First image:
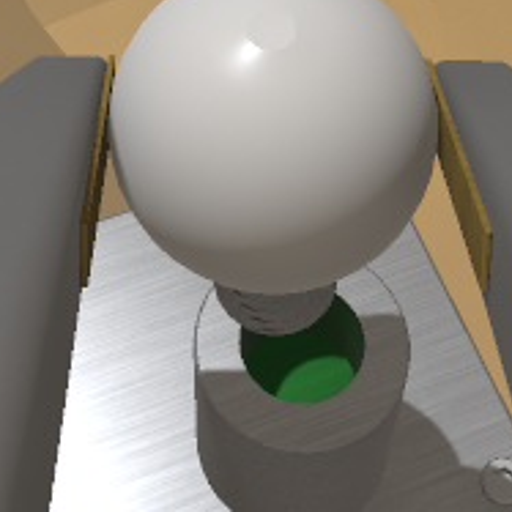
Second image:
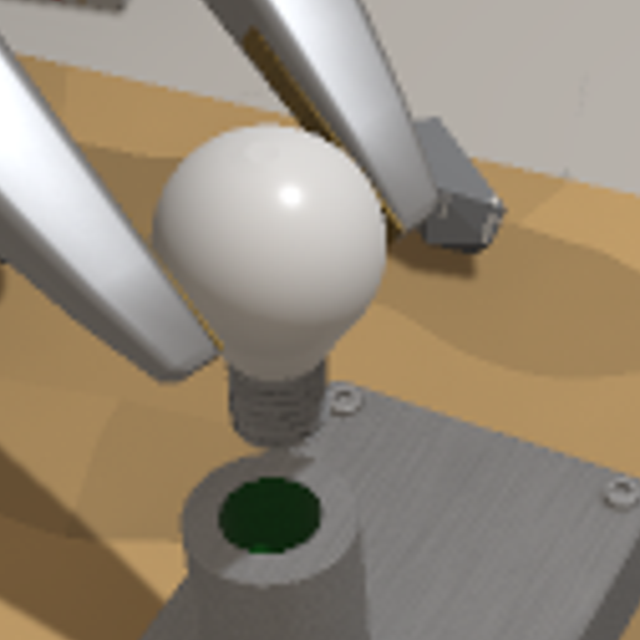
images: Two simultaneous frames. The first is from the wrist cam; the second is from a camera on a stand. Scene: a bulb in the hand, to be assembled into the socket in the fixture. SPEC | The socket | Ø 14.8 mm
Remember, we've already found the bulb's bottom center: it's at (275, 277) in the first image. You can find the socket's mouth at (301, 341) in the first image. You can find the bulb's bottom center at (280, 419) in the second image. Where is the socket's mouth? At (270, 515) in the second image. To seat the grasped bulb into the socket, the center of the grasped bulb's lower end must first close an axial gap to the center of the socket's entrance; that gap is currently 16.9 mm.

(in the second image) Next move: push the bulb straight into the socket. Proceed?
Not yet. Move the bulb 3 mm left and 2 mm closer to the camera. Then guide it straight in.
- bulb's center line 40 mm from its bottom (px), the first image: (271, 74)
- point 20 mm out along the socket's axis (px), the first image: (309, 263)
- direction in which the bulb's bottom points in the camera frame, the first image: [0.03, 0.66, 0.75]
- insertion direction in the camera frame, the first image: [0.00, 0.66, 0.75]
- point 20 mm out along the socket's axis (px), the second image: (259, 417)
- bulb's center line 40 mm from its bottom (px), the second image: (266, 194)
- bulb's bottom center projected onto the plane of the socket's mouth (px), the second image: (288, 501)
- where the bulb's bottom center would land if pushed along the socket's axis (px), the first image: (271, 342)
